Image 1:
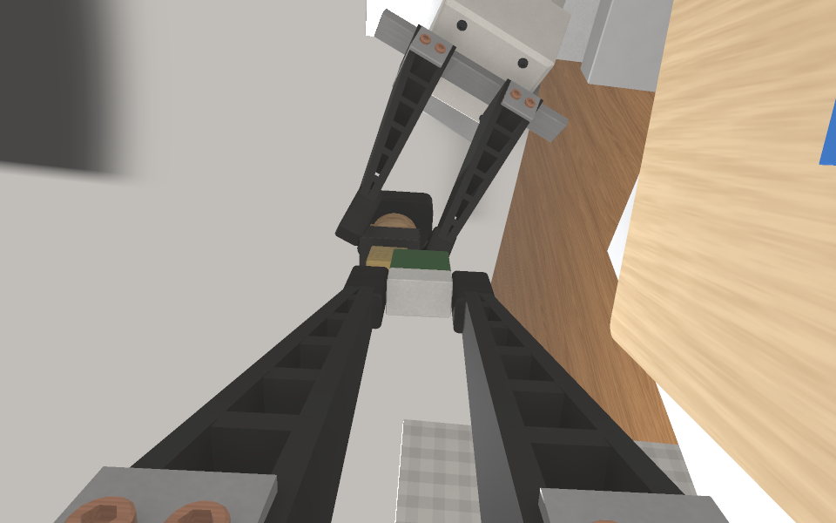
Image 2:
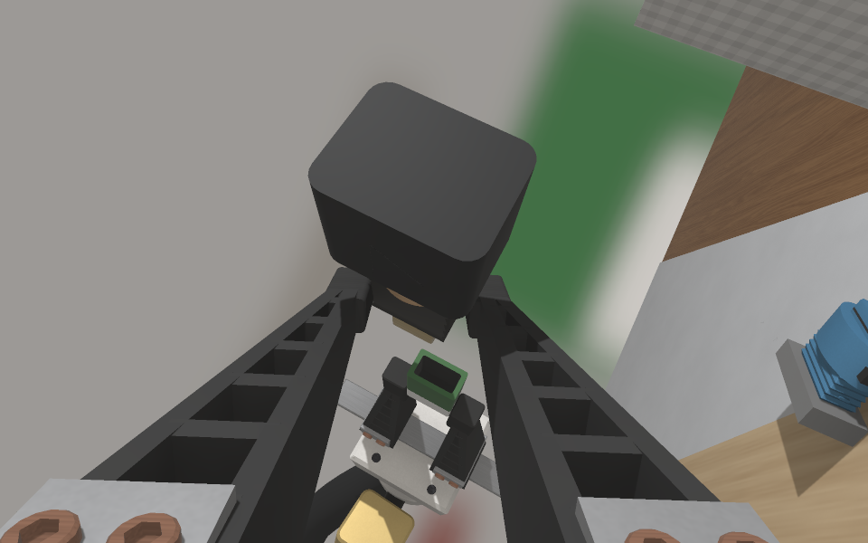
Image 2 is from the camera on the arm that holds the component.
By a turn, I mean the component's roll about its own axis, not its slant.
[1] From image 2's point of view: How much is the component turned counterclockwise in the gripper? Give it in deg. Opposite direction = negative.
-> -26
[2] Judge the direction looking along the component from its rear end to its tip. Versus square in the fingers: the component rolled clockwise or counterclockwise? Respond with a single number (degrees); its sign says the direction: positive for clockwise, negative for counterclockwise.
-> 26
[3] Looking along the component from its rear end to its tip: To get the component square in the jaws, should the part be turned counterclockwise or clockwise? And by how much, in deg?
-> 26° counterclockwise
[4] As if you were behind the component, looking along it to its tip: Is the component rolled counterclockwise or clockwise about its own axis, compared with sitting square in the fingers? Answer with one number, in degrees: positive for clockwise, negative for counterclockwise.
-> 26
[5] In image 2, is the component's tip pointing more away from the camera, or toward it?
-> away
